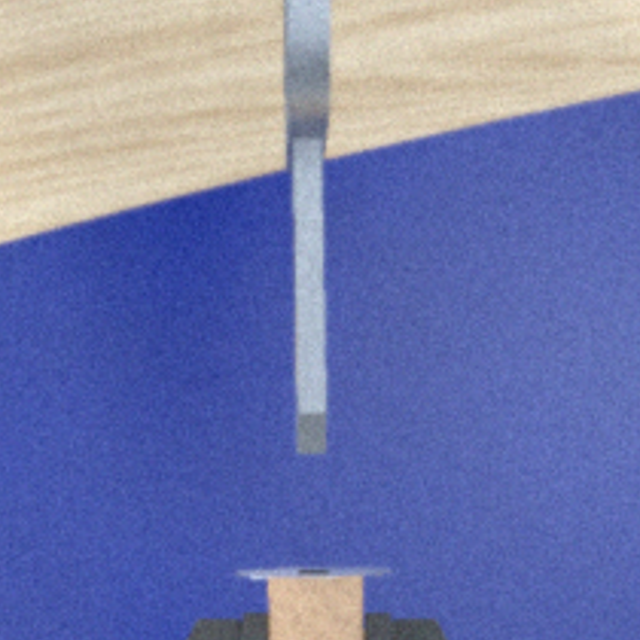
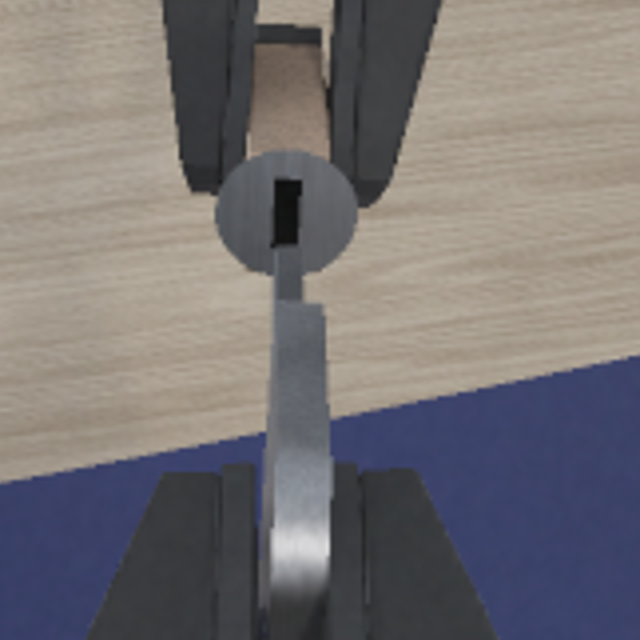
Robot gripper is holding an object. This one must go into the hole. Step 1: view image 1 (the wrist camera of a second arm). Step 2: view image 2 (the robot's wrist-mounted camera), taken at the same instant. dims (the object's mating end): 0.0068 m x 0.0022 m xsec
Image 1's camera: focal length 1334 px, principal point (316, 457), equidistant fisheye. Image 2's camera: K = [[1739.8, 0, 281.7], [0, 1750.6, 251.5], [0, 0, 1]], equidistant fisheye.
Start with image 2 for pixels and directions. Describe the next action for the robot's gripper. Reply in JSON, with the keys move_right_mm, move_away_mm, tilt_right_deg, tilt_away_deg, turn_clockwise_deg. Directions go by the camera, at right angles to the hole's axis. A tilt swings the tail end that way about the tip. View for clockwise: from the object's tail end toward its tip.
{"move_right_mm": 0.0, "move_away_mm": 0.1, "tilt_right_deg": 0, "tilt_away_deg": 0, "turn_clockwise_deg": 0}
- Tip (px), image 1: (311, 453)
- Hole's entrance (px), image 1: (313, 572)
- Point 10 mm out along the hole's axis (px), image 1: (311, 448)
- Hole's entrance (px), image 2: (286, 214)
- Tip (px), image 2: (286, 265)
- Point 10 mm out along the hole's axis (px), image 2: (286, 268)
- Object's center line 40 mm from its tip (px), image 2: (289, 563)
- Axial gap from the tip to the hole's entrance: 0.0096 m
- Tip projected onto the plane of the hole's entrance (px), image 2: (286, 213)
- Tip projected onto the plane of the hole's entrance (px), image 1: (313, 572)
